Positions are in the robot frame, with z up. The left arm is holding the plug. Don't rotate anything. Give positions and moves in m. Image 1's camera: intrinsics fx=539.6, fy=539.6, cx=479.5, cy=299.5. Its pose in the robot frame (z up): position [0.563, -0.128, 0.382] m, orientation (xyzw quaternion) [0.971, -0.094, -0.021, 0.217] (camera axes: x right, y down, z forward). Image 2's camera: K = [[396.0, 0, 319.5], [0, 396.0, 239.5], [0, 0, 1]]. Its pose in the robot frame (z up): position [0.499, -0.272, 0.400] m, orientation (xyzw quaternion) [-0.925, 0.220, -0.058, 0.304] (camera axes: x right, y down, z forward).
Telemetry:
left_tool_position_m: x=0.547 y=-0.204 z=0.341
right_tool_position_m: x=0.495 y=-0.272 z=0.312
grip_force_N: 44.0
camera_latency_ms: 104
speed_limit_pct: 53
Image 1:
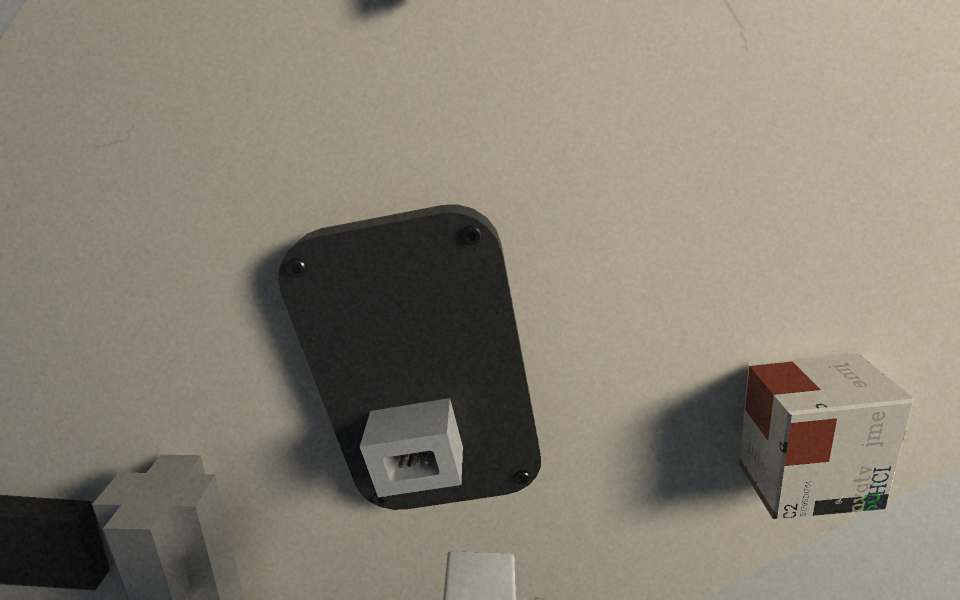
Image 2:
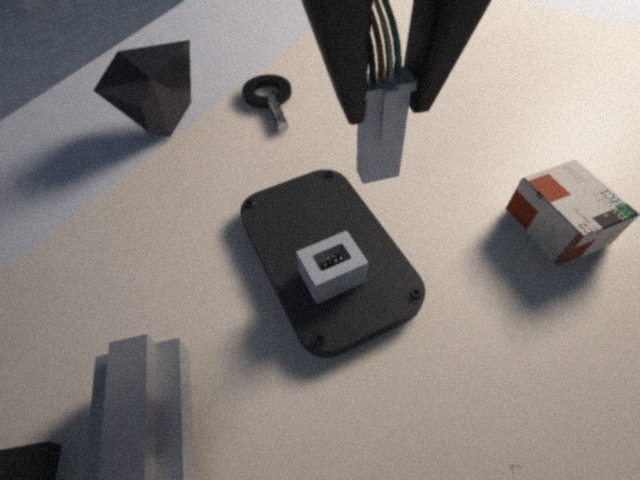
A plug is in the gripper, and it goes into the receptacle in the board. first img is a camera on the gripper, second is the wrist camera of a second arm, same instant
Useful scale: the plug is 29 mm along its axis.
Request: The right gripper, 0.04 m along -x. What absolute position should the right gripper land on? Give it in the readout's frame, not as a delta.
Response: x=0.455 y=-0.272 z=0.312
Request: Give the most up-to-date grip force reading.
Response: 44.0 N
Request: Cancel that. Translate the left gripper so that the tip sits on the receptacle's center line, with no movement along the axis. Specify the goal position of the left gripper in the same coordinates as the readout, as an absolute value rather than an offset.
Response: x=0.531 y=-0.206 z=0.341
